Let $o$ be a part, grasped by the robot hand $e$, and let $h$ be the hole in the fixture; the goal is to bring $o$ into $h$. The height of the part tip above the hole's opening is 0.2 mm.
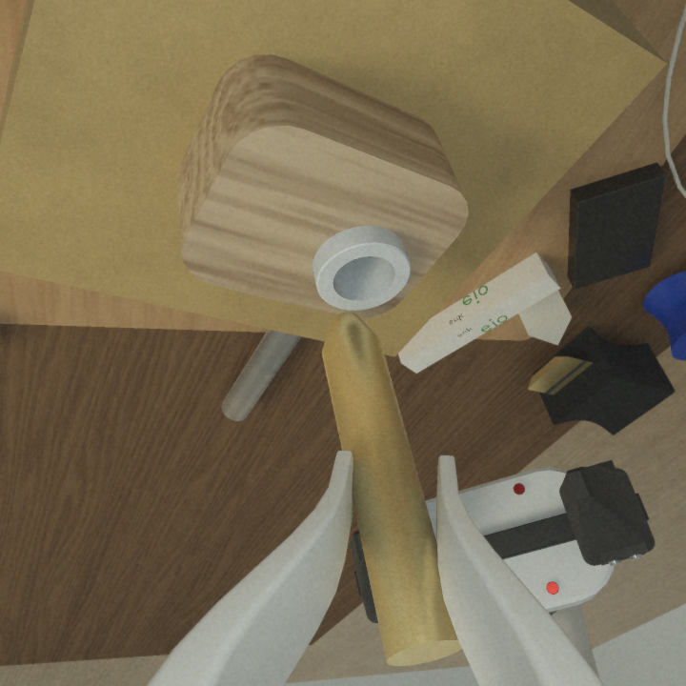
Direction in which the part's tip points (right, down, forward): [-0.18, -0.78, 0.60]
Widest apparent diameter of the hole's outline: 63 px
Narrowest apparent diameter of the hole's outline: 42 px
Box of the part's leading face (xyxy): [330, 312, 359, 331]

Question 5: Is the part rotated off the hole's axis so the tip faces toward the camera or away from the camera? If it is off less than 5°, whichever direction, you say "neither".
neither
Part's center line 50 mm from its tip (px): (385, 488)
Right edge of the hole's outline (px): (394, 271)
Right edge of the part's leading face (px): (359, 318)
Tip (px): (345, 321)
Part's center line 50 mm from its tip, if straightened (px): (385, 488)
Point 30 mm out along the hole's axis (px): (390, 374)

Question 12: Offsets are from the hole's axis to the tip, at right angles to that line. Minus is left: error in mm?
-7.7 mm

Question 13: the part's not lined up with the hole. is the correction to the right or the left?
to the right
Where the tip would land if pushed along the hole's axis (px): (344, 321)
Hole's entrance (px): (364, 279)

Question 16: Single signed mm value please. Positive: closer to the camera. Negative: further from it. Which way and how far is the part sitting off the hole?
-14.6

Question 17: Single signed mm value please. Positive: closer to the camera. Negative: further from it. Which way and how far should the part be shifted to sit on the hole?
14.6
